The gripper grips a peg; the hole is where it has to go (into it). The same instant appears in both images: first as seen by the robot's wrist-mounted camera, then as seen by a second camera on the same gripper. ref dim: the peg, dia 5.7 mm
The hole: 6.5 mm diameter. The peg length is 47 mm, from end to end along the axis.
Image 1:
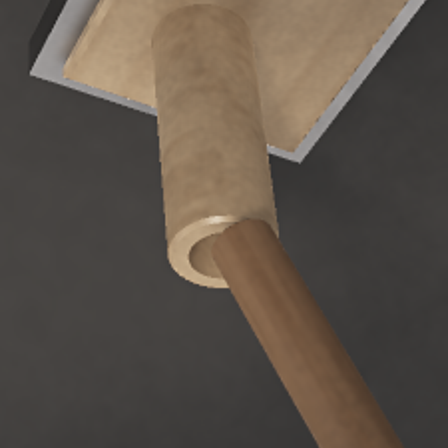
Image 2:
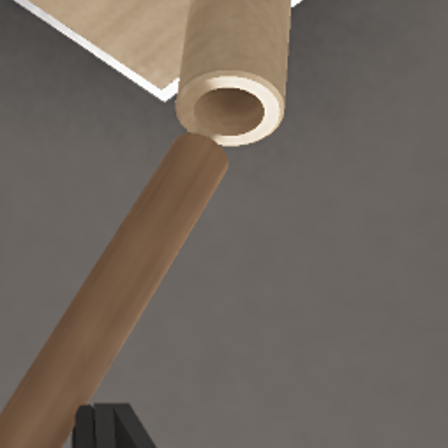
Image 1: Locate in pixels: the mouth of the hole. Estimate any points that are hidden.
(225, 256)

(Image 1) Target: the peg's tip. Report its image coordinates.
(240, 240)

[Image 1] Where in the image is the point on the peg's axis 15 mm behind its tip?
(317, 372)

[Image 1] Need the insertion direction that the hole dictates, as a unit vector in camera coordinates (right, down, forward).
[-0.16, -0.84, 0.51]

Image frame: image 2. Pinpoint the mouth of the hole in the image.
(228, 112)

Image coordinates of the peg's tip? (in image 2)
(201, 154)

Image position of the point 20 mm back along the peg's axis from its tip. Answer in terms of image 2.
(107, 305)

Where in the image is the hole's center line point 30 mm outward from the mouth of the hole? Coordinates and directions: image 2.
(201, 391)

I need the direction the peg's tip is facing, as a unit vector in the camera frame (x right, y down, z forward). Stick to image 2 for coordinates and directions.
[0.49, -0.73, 0.48]

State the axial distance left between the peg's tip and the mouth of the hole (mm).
2

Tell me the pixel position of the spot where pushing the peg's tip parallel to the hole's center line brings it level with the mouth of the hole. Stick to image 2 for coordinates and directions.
(203, 139)

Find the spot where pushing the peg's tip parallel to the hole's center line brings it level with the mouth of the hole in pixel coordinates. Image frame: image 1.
(238, 223)

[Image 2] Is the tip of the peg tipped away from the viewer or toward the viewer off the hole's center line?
away

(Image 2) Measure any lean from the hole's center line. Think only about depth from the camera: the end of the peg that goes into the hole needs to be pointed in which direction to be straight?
Toward the camera

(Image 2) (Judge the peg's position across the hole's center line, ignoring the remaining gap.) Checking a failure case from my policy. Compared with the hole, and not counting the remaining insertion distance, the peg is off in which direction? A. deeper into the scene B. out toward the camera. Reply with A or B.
A

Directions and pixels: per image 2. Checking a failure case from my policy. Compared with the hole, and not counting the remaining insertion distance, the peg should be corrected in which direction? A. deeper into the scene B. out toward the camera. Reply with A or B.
B

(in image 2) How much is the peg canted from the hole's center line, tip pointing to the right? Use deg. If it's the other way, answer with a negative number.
19

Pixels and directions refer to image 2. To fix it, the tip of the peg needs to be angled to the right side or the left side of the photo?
It needs to be angled to the left side.
